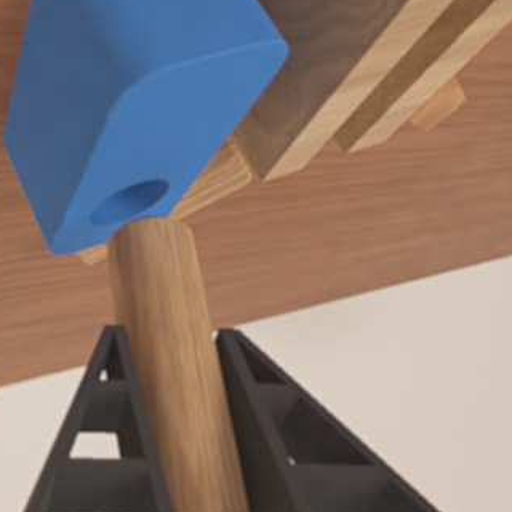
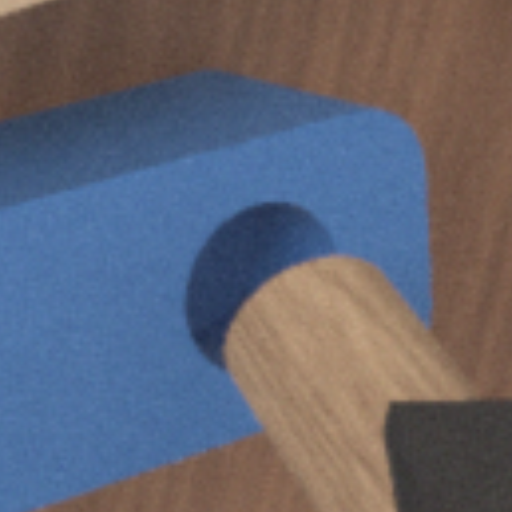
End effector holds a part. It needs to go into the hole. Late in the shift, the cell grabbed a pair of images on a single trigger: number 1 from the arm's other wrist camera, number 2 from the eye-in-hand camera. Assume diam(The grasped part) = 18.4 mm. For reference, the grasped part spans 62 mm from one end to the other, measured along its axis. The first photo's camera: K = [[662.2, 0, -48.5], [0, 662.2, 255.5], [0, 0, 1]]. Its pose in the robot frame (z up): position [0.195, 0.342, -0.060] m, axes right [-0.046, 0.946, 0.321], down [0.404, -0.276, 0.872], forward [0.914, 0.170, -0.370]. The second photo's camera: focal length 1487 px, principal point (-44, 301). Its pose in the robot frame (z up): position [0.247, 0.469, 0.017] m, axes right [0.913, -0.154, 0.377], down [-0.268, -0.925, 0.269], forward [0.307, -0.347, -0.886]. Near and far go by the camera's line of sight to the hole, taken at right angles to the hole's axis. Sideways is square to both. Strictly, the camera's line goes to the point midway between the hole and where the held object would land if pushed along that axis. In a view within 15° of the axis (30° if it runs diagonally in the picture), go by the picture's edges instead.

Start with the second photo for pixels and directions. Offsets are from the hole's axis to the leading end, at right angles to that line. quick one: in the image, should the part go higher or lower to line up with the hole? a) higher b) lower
a

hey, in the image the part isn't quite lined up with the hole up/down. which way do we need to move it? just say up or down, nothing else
up

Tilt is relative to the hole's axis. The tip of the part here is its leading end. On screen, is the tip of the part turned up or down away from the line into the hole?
up

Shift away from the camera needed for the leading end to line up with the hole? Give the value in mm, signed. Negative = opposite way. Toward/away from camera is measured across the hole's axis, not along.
1.1
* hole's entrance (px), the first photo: (128, 203)
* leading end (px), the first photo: (147, 235)
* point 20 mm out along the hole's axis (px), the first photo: (167, 280)
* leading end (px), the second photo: (301, 317)
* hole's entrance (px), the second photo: (263, 289)
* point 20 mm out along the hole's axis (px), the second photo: (379, 344)
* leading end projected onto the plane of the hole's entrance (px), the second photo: (251, 294)
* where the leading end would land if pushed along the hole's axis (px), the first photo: (130, 200)

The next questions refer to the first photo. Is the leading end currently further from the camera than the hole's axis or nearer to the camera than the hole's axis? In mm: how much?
nearer, 1.3 mm

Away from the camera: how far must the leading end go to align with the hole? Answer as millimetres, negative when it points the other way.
1.3
